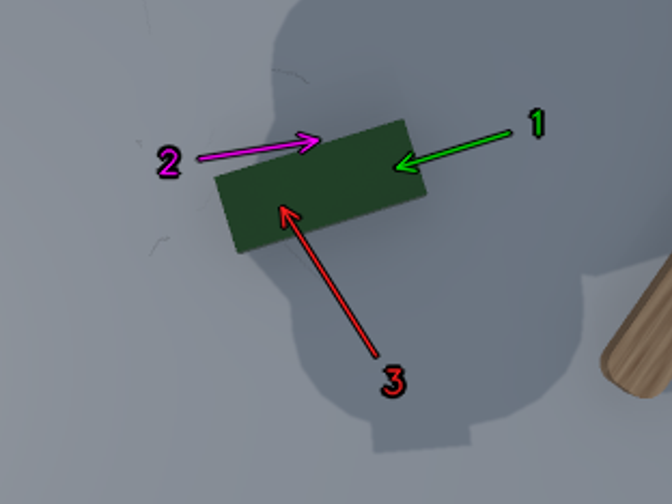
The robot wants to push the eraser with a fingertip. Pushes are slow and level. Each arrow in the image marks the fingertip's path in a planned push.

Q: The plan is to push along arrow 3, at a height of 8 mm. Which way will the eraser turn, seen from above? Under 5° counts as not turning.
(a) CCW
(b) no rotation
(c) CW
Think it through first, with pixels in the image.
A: The push goes from (375, 355) to (282, 207).
In the image, it goes mostly up.
The center of mass is at (320, 187).
The push's line passes left of the center of mass.
Pushing up, left of the center of mass, turns it clockwise.
Answer: c
